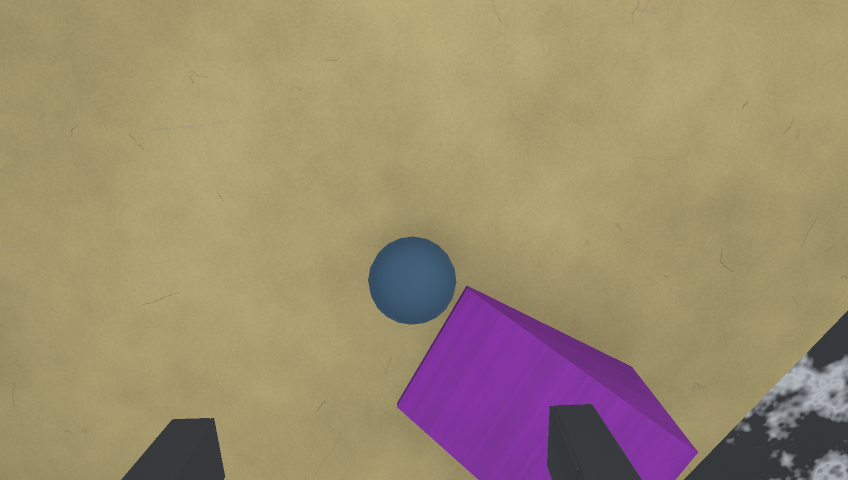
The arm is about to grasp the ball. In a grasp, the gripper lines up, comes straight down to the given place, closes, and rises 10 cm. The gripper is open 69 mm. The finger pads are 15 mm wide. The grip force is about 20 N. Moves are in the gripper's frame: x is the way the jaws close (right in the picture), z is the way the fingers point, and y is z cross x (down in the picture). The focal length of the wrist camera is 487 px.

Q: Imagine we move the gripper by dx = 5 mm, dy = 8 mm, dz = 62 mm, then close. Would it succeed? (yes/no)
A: no
